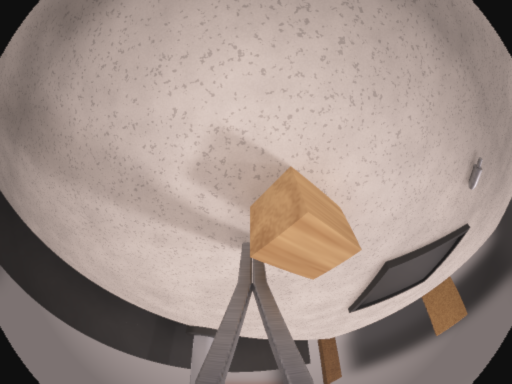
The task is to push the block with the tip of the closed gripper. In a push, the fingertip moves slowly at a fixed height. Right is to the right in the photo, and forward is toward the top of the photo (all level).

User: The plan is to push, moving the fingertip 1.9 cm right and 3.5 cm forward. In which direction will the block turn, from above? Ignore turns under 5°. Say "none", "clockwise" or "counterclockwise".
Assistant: clockwise
